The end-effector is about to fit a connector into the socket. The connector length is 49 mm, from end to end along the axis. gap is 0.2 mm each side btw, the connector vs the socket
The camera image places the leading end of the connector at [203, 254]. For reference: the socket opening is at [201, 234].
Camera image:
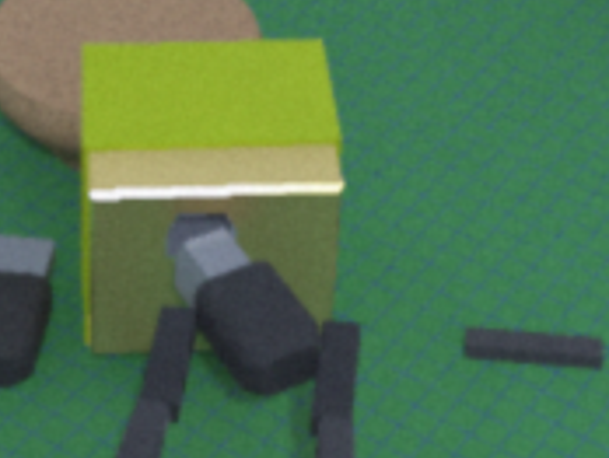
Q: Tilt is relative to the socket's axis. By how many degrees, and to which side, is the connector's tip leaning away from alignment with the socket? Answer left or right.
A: 24 degrees, left
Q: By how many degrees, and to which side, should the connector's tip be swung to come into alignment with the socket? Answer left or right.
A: 24 degrees, right
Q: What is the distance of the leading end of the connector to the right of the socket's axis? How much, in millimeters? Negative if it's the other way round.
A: 0.0
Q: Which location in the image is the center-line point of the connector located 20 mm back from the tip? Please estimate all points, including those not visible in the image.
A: [237, 300]
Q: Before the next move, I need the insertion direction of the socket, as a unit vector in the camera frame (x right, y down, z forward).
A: [-0.11, -0.46, 0.88]
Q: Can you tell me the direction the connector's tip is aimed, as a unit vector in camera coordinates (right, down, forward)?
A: [-0.50, -0.42, 0.76]
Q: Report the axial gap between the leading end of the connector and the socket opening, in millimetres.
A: 8.0
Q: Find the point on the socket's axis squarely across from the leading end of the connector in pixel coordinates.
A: [203, 254]
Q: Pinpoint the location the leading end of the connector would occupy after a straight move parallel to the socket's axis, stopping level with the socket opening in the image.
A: [201, 234]
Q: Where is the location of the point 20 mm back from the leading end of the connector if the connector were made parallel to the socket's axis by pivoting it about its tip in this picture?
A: [207, 306]
